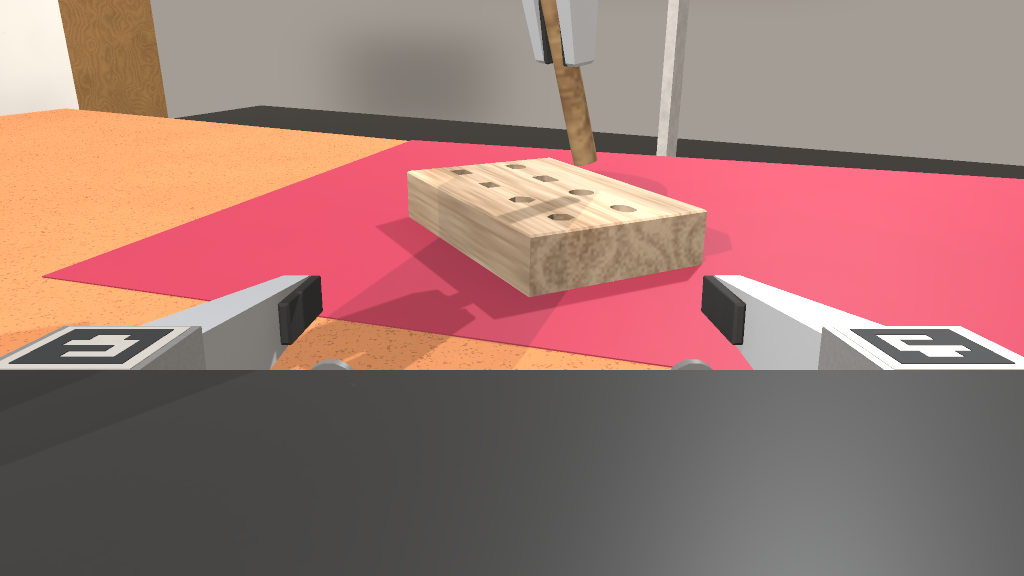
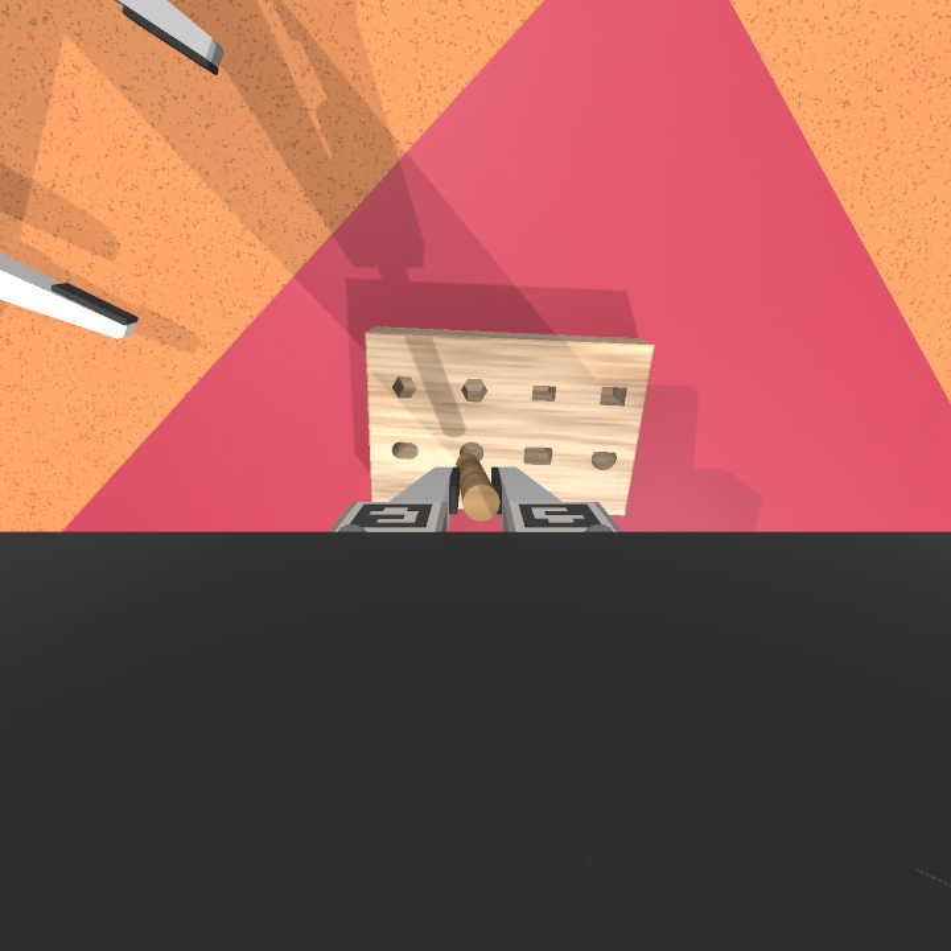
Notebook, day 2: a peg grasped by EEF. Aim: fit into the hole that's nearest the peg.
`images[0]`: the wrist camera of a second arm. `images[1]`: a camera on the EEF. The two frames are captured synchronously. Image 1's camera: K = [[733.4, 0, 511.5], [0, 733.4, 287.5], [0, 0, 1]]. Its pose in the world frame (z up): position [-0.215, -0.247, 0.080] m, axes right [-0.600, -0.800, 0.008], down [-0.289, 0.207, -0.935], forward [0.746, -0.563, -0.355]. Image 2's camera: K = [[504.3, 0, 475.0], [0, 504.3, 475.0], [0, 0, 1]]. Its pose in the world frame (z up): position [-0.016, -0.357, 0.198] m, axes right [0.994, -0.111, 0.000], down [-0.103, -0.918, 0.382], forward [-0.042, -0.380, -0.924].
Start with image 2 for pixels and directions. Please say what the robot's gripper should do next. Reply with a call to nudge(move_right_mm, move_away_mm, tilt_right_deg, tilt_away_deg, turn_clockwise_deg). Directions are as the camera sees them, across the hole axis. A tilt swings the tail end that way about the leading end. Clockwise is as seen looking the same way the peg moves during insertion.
nudge(1.3, -0.3, -3, 14, 0)
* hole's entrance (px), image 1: [581, 192]
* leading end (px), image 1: [585, 161]
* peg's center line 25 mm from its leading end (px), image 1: [571, 90]
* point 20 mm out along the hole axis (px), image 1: [583, 135]
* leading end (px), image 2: [467, 464]
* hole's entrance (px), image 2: [471, 453]
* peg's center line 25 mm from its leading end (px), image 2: [471, 475]
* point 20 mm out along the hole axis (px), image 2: [471, 473]
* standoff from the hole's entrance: 11 mm
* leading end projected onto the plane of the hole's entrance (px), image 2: [468, 454]
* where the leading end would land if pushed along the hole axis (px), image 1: [584, 193]
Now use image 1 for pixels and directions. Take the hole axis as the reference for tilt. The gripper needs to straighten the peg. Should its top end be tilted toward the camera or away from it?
away
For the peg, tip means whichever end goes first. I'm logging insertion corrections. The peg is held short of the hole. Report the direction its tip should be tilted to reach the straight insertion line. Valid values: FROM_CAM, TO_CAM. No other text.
TO_CAM
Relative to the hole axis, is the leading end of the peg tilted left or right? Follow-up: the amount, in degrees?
13° right
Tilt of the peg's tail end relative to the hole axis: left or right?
left
